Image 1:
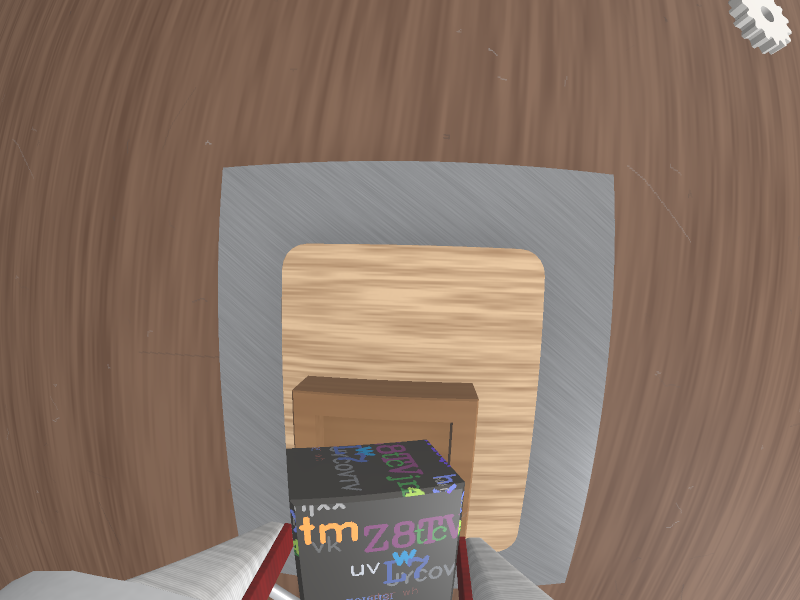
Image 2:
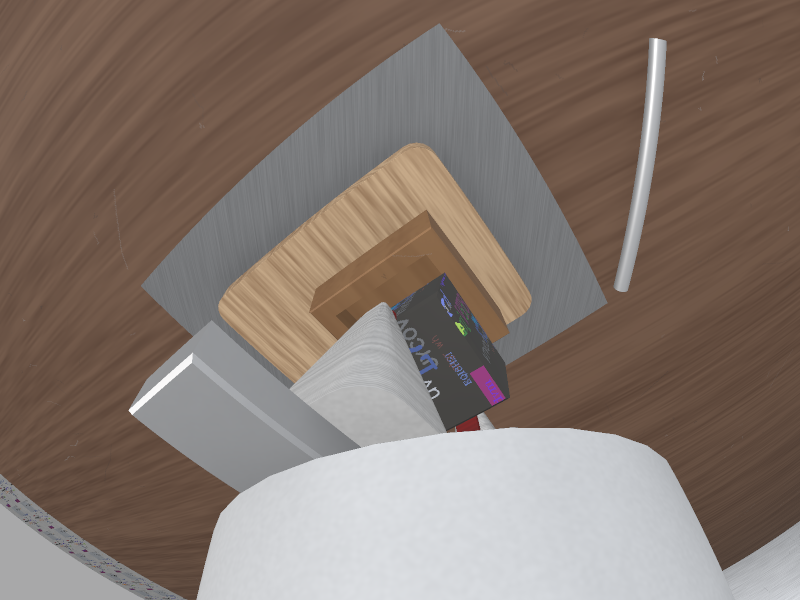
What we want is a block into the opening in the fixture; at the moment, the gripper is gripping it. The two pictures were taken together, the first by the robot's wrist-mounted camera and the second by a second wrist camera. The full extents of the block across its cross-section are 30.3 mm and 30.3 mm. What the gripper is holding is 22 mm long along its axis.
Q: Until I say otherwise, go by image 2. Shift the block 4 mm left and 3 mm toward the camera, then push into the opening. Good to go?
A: No. Tilt the block's rear end 10 degrees right and 17 degrees away from the camera, pivoting on its leading end. Then make that move, and push it straight in.
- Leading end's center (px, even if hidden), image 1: (358, 503)
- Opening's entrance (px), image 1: (381, 480)
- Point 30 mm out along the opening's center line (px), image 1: (364, 558)
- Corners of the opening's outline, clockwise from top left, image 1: (314, 415), (452, 422), (444, 535), (320, 526)
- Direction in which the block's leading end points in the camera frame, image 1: [-0.27, -0.08, 0.96]
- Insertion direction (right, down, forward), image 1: [0.06, -0.07, 1.00]
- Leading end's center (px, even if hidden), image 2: (430, 346)
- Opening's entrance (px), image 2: (412, 324)
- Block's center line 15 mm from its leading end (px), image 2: (423, 367)
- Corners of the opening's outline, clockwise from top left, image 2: (335, 315), (426, 254), (485, 331), (401, 381)
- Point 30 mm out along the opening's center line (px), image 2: (419, 395)
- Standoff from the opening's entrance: 8 mm
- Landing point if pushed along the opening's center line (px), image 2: (427, 330)
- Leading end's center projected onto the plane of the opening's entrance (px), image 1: (363, 487)
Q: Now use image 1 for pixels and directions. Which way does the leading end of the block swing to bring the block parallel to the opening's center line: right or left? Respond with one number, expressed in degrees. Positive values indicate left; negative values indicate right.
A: -19
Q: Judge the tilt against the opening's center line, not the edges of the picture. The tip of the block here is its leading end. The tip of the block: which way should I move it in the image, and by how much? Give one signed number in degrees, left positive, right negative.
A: -19°
